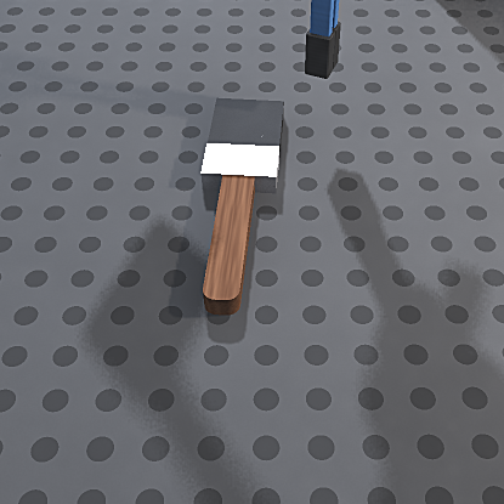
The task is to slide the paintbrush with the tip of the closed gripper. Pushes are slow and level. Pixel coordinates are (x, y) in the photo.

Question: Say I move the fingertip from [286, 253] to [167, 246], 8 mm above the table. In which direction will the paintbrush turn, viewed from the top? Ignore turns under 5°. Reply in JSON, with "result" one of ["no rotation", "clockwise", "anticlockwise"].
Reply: {"result": "clockwise"}
